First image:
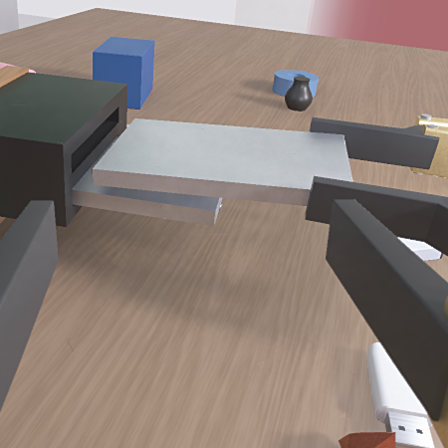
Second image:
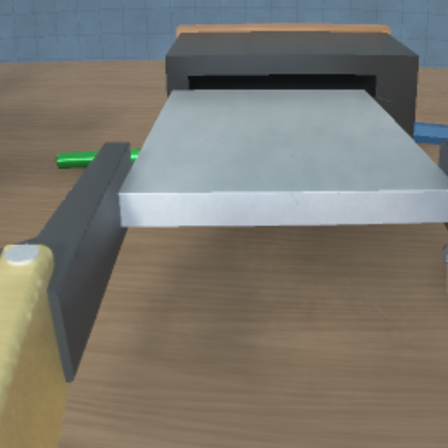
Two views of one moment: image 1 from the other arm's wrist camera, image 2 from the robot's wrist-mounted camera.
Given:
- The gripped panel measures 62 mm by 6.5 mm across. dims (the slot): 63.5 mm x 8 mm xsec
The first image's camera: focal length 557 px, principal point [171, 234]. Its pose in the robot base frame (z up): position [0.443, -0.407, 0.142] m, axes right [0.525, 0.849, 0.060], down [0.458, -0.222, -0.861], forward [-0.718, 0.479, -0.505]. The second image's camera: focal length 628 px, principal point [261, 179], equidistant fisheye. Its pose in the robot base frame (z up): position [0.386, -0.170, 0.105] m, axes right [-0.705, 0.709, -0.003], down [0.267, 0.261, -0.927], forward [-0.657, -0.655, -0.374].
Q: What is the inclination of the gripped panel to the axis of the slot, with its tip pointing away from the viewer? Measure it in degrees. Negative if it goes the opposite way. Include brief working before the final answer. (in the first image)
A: If it were straight, the gripped panel would be seen about 75° from end-on
It's seen about 74° from end-on
Its back end leans 75 - 74 = 1° toward the viewer, so its tip points away from the viewer
Final answer: +1
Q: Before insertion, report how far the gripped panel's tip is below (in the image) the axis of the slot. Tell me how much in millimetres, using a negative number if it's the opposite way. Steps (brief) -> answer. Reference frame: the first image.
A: Tip at [115, 148], slot at [97, 136]
Gap along the axis ≈ 9.6 mm
Pushed straight in, it lands at [94, 145]
Its miss has a component of 9.0 px toward the bottom of the picture
Scale that way ≈ 2.37 px/mm
Offset = 9.0 / 2.37 = 3.8 mm
Final answer: +3.8
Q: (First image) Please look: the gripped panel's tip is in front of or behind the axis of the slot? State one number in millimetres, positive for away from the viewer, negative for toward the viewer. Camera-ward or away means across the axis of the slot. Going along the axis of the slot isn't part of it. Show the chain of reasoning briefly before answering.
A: The first image: tip at [115, 148], slot at [97, 136]
The second image: tip at [269, 99], slot at [283, 86]
Let g be the gap along the axis, d the offset away from the first image's camera, and s the offset downward in the first image
s ≈ 3.8 mm
In the first image it looks 8.0 mm out along the axis: 0.95 g + 0.3 d = 8.0
In the second image it looks -5.4 mm across the axis (right is positive): 0.81 d - 0.59 s = -5.4
Solving: g = 9.7 mm, d = -3.9 mm
Final answer: -3.9
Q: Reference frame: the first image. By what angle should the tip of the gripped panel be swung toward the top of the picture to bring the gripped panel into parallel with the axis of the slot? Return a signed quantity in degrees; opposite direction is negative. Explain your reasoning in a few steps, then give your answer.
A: Tip at [115, 148]
50 mm back along its center line: [234, 158]
If it were straight, that would be at [233, 164]
The difference has a component of 5.8 px toward the top of the picture
At about 2.48 px/mm, that's 5.8 / 2.48 = 2.3 mm
Its back end leans asin(2.3 / 50) = 3° that way, so its tip points toward the bottom of the picture
Final answer: +3
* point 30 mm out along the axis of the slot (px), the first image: [165, 145]
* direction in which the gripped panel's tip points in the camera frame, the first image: [-0.98, -0.11, 0.17]
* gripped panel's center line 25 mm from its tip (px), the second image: [272, 117]
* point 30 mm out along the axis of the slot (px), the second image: [289, 110]
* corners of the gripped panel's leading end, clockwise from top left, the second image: [172, 90], [364, 89], [363, 109], [173, 110]
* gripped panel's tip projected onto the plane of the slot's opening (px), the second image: [267, 91]
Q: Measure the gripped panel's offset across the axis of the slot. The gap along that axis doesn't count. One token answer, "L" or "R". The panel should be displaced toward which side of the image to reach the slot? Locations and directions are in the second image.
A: R
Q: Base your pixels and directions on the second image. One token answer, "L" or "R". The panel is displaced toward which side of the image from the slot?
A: L
